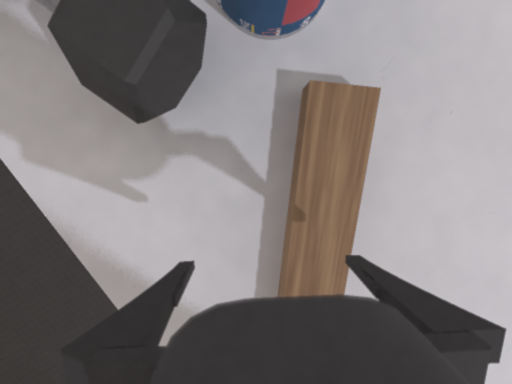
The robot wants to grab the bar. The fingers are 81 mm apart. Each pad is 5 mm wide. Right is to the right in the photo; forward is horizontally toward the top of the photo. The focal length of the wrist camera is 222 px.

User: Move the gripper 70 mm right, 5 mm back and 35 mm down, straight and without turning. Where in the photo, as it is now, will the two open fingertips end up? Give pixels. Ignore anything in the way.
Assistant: [307, 243] and [420, 239]

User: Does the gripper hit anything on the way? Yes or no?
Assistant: Yes

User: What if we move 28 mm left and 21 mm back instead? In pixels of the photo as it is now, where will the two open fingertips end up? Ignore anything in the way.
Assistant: [144, 300] and [292, 294]
